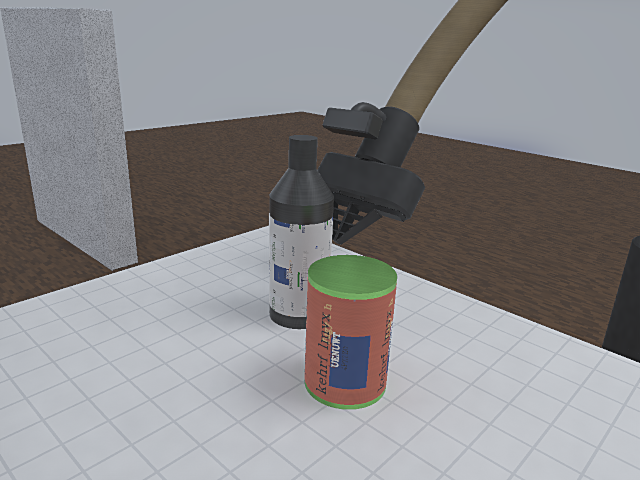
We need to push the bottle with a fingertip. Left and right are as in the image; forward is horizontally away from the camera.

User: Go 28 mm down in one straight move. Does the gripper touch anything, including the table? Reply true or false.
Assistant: false
